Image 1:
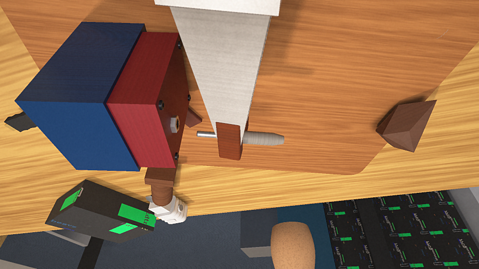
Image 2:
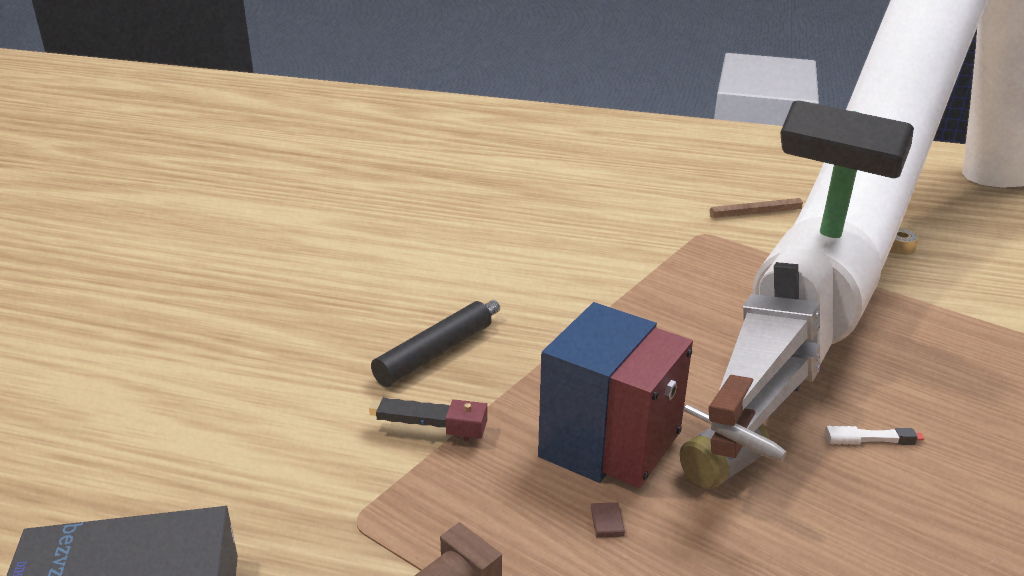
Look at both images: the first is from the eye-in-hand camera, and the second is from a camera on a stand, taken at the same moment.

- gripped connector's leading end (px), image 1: x=196, y=133
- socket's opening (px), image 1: x=177, y=124
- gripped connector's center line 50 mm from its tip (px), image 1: x=273, y=139
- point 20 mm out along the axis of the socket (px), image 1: x=210, y=124
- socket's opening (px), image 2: x=673, y=391
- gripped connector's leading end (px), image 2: x=684, y=407
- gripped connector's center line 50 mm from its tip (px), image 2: x=771, y=450
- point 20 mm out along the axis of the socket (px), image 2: x=707, y=403
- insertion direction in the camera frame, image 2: [-0.85, -0.29, 0.45]
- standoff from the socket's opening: 10.7 mm
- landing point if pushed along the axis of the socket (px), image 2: x=666, y=400
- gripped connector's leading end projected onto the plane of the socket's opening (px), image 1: x=180, y=133
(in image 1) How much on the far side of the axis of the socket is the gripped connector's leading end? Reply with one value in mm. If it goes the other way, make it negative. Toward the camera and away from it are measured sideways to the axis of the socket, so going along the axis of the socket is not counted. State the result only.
+7.1
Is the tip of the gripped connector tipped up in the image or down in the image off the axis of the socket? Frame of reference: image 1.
up
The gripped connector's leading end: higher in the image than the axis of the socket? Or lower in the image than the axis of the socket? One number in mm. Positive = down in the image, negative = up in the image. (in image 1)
+5.7
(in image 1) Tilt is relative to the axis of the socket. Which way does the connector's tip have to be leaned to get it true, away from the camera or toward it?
Away
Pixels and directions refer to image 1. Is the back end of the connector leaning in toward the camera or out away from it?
away
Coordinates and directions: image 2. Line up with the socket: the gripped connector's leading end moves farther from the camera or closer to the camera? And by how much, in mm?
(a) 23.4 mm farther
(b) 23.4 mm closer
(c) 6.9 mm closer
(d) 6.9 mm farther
d
